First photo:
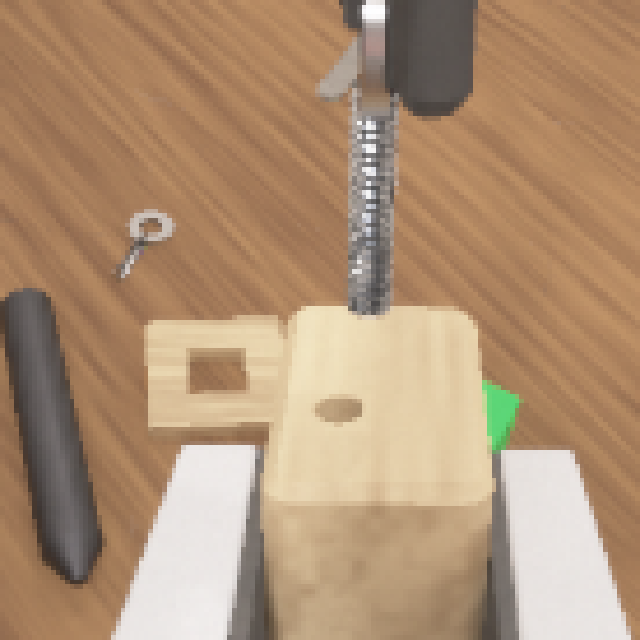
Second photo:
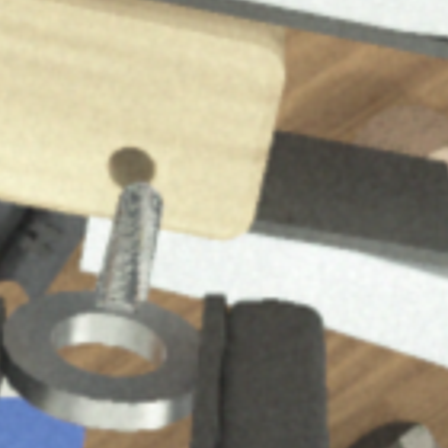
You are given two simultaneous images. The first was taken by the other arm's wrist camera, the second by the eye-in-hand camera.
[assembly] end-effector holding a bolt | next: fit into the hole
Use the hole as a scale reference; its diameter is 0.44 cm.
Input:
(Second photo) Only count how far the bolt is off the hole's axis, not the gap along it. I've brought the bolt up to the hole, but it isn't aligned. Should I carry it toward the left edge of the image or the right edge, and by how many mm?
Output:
The left edge, 1.4 mm

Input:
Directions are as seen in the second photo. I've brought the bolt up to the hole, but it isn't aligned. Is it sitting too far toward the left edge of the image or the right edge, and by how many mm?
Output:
The right edge, 1.4 mm

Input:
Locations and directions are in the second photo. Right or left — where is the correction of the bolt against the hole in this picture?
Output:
Left

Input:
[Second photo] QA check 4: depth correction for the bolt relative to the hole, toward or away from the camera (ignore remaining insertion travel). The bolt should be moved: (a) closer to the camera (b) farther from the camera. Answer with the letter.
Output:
b

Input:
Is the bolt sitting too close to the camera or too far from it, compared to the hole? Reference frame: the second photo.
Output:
Too close
